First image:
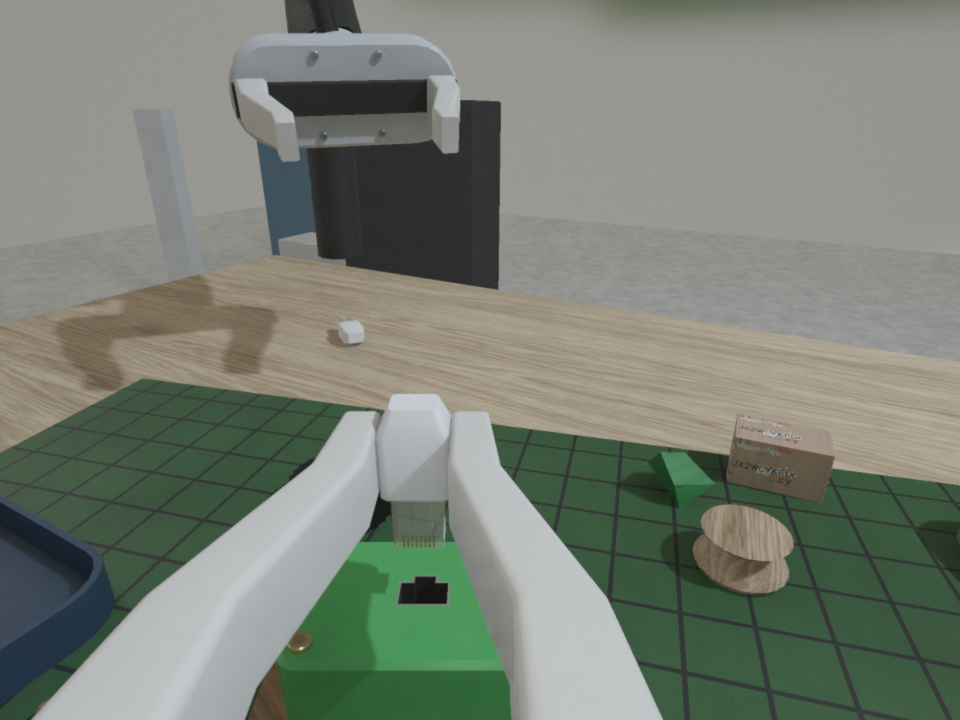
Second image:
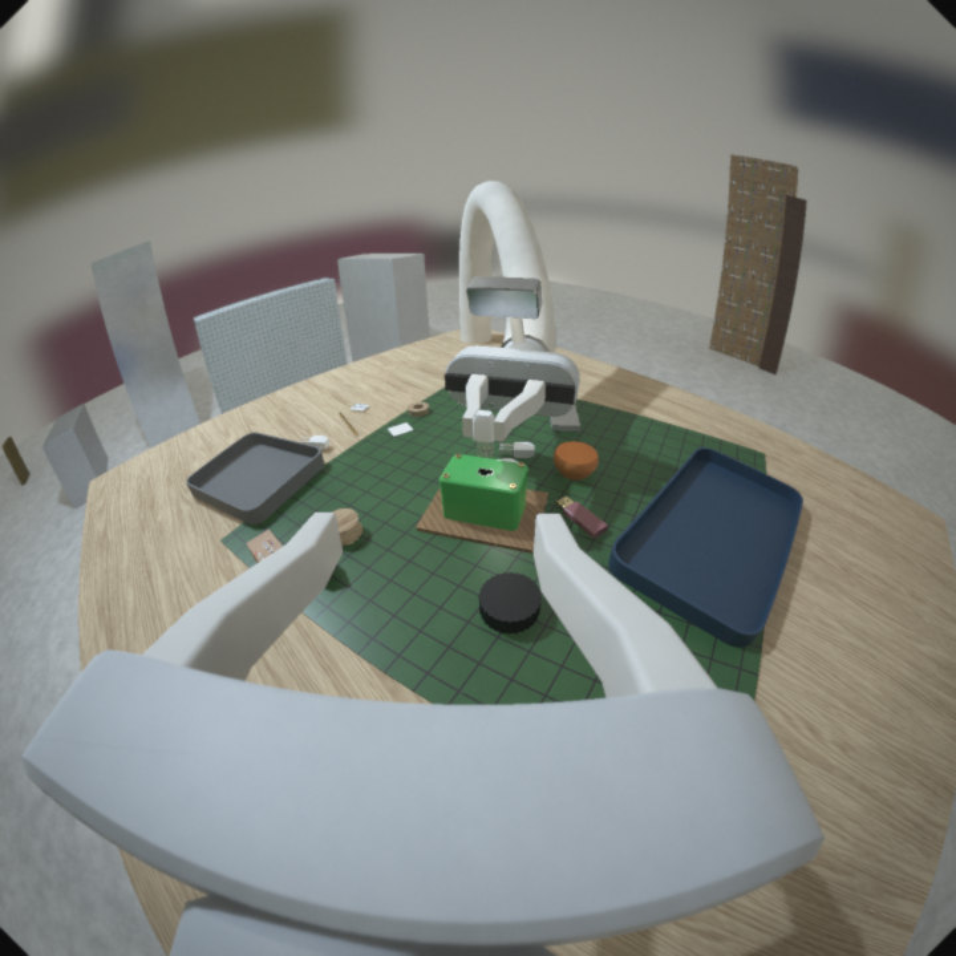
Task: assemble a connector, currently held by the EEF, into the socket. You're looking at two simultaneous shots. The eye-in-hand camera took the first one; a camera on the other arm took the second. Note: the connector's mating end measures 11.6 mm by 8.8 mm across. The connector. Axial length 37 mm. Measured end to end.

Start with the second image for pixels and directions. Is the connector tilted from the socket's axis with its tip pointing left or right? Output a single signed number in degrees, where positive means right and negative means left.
0
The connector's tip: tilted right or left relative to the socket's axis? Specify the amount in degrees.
0°
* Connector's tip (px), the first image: (420, 539)
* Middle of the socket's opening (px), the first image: (423, 593)
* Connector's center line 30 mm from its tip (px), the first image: (415, 429)
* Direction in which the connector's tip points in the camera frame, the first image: [0.00, 0.92, 0.39]
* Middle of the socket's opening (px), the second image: (485, 471)
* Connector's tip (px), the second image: (485, 454)
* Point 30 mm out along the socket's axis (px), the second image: (484, 440)
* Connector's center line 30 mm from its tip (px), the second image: (484, 421)
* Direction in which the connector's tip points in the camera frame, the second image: [0.03, 0.80, 0.59]
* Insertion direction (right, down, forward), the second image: [0.03, 0.80, 0.59]
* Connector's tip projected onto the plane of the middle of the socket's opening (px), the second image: (485, 471)
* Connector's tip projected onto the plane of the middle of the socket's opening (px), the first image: (423, 593)
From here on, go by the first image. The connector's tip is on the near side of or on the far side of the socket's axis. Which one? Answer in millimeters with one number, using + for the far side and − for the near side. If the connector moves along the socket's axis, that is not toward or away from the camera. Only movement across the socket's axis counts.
0
